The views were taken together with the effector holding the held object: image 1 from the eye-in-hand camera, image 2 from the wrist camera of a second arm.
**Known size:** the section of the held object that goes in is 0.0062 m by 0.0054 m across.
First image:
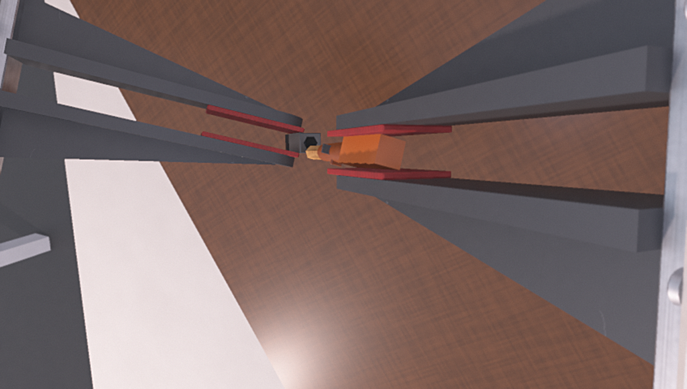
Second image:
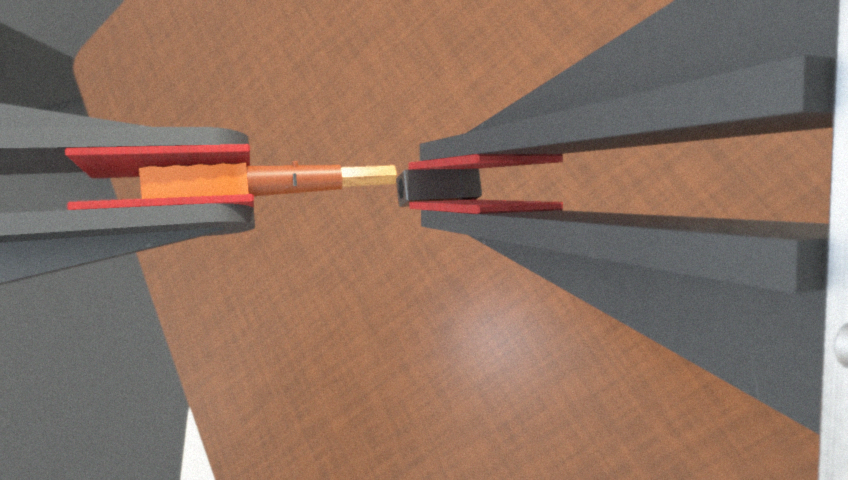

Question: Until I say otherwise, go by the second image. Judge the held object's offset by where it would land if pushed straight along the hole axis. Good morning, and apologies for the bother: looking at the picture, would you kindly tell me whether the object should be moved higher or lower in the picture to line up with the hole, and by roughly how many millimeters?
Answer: Lower, by 4.2 mm
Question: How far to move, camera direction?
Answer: 1.0 mm toward the camera.
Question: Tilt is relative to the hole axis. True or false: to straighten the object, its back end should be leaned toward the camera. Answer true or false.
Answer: true
